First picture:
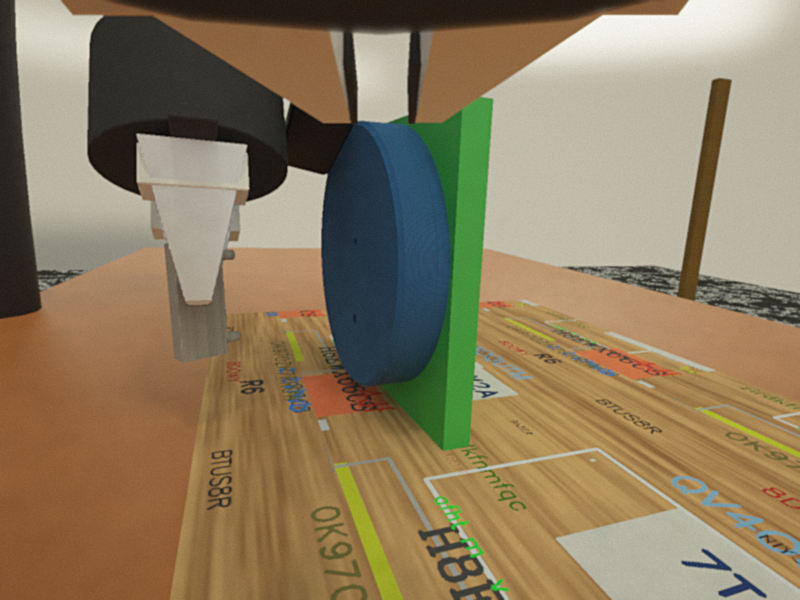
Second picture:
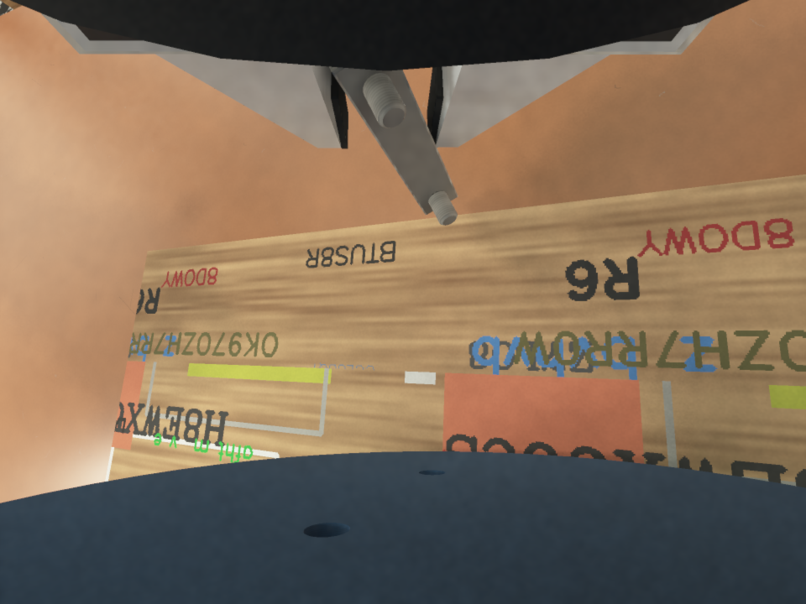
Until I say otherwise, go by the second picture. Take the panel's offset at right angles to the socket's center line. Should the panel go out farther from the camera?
No

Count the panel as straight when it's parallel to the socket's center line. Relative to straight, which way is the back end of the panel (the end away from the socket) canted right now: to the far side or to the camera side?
Far side

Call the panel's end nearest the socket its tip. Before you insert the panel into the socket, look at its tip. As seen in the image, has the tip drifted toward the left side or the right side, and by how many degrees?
The right side, 22.0 degrees

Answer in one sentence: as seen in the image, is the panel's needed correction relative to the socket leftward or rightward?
Its needed correction is leftward.

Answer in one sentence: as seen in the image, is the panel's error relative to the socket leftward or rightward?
Its error is rightward.
